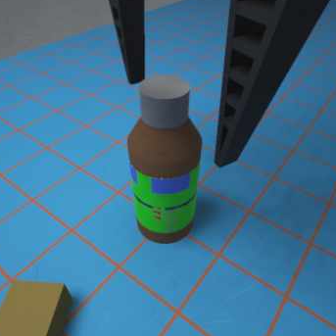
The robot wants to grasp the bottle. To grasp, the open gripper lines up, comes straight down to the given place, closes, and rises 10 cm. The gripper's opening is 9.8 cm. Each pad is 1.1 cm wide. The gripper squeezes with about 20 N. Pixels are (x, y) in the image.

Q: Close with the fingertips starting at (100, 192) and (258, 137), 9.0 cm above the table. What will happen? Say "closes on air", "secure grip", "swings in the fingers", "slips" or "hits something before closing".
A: closes on air
